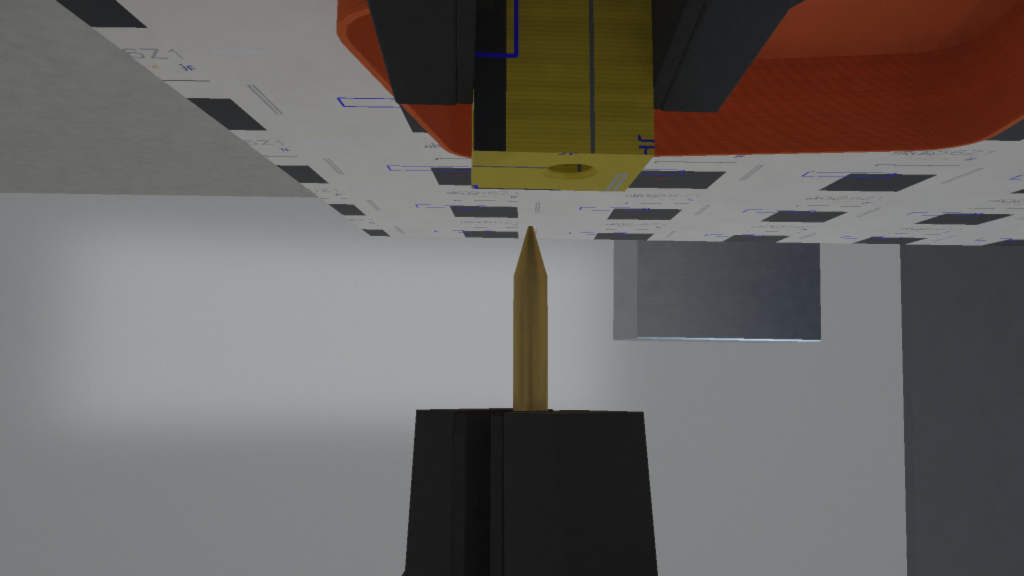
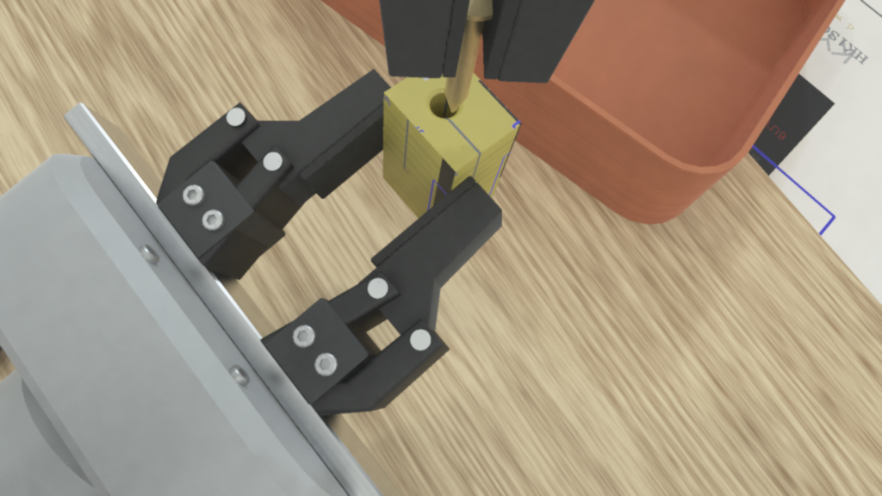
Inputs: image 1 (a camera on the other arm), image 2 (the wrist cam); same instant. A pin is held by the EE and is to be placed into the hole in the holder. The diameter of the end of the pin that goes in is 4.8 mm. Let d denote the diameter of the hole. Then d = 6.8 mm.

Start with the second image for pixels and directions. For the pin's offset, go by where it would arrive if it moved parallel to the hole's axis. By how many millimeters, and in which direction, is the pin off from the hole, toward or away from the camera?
7.3 mm toward the camera
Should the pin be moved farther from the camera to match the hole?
Yes
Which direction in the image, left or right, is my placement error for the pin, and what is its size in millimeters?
Right, 2.0 mm
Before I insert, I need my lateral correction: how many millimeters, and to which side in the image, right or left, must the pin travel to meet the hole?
2.0 mm, left
